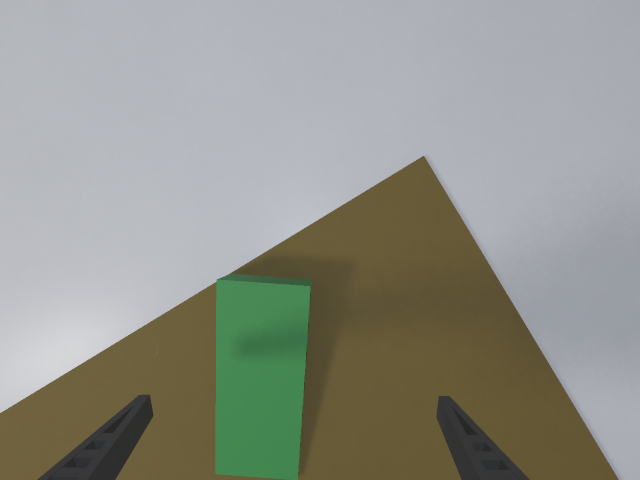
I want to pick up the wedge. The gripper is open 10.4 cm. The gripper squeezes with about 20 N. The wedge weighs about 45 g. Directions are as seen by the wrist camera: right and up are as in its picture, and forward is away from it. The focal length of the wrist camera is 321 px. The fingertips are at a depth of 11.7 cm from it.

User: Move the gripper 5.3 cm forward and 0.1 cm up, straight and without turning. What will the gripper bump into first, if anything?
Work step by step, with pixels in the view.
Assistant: Path of the gripper's tip: (294, 406) to (302, 352)
Height above the table: 4.4 cm to -0.9 cm
After 4.4 cm, a finger hits the table at (193, 367).
Answer: The table

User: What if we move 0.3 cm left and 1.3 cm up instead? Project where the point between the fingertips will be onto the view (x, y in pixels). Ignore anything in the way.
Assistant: (286, 369)
